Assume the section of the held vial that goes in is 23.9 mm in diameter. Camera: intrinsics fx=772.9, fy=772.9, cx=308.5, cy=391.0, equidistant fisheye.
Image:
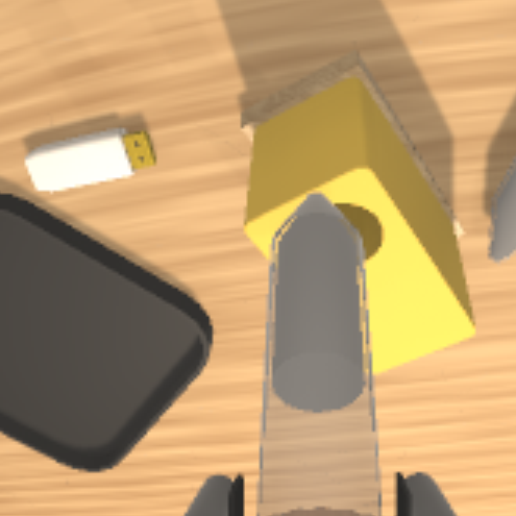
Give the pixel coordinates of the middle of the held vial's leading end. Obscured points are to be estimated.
(316, 200)

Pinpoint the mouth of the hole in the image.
(342, 236)

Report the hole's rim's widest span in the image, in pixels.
82 px

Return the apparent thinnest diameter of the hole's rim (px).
63 px

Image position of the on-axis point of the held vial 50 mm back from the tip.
(317, 328)

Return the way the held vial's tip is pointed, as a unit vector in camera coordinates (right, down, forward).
[0.00, -0.77, 0.64]

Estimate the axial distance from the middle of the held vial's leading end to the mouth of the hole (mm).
5.0 mm

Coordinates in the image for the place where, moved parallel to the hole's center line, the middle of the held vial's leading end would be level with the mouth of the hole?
(316, 190)

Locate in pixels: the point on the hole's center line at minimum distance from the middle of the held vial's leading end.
(343, 246)

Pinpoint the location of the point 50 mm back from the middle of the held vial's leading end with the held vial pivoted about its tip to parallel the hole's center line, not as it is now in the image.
(317, 328)

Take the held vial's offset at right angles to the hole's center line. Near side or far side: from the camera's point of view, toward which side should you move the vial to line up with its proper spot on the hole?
Far side

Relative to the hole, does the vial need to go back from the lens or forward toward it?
Back from the lens, 17.1 mm.

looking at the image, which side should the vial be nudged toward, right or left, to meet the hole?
right

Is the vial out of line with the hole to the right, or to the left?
left
